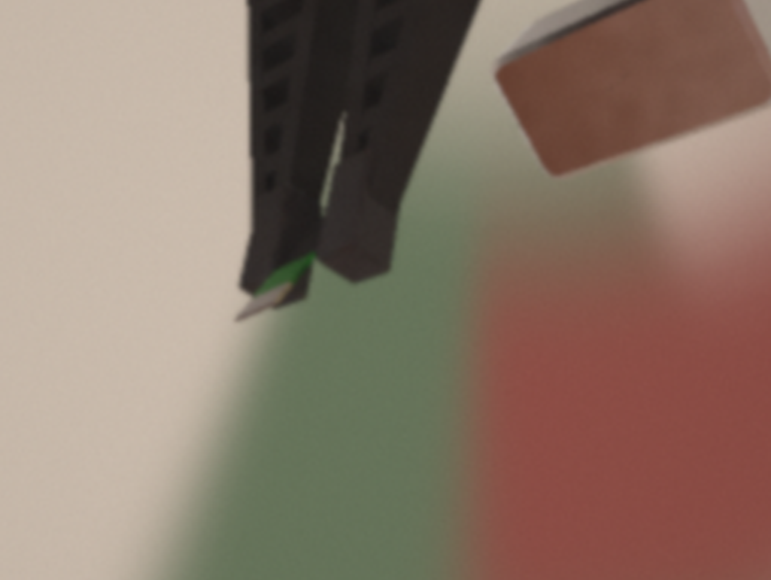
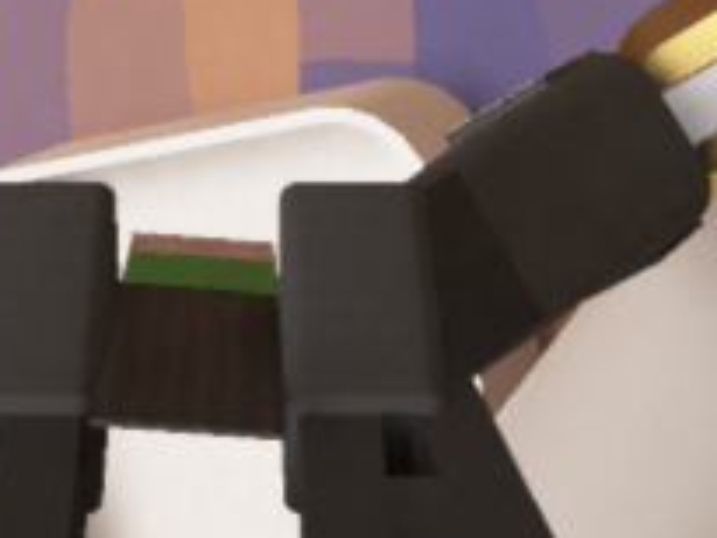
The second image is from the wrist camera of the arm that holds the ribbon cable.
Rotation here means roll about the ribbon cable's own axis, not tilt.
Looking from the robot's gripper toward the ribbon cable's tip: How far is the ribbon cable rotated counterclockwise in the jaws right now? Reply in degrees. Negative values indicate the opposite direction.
-5
